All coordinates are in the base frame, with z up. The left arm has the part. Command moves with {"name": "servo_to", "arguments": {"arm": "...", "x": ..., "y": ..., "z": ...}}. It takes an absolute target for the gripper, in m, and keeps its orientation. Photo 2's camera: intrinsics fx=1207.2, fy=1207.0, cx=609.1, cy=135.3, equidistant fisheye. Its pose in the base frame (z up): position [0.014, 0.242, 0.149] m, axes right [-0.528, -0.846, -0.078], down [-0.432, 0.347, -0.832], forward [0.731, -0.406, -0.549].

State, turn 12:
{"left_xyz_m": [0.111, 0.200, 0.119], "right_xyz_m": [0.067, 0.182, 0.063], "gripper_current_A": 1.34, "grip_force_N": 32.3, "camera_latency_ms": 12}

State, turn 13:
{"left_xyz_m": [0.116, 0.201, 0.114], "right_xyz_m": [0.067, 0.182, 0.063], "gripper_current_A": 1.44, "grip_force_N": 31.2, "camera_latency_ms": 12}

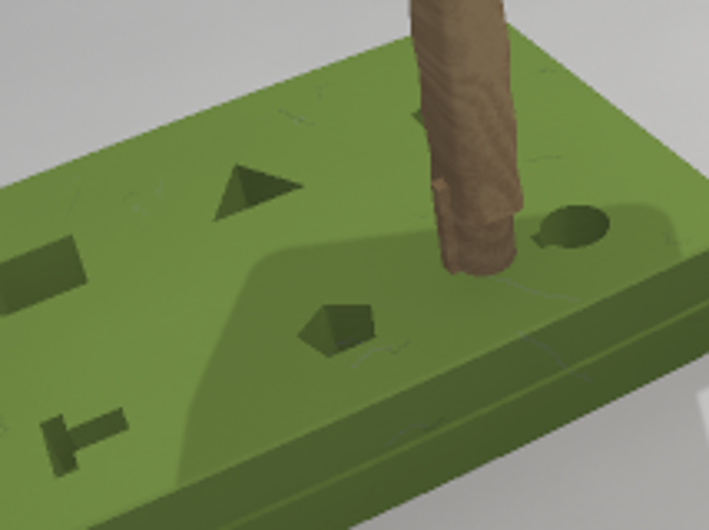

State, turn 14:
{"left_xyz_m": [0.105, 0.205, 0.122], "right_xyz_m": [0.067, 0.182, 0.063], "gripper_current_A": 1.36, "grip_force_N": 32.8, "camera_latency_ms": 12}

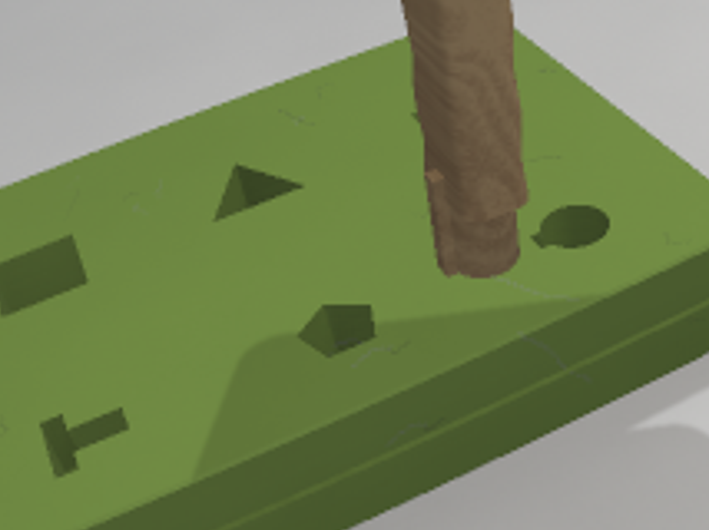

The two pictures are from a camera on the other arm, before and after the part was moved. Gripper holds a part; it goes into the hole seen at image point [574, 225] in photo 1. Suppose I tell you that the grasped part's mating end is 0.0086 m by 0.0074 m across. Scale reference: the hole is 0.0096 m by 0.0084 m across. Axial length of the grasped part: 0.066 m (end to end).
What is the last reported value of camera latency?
12 ms

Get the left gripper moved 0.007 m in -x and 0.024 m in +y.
{"name": "servo_to", "arguments": {"arm": "left", "x": 0.098, "y": 0.229, "z": 0.122}}
